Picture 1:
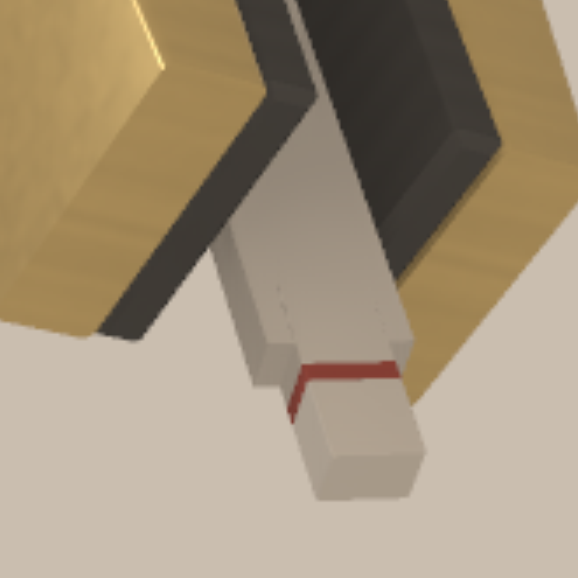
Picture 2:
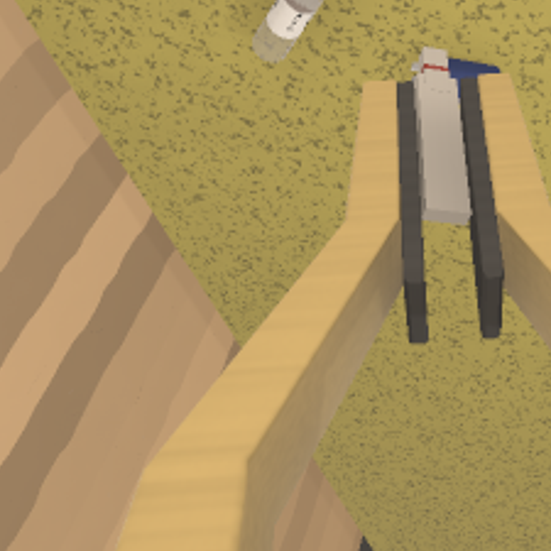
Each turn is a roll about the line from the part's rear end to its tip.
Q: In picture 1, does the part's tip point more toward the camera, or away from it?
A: Toward
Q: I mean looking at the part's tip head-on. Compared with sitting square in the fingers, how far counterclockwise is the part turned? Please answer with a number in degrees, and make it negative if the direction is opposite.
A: 18
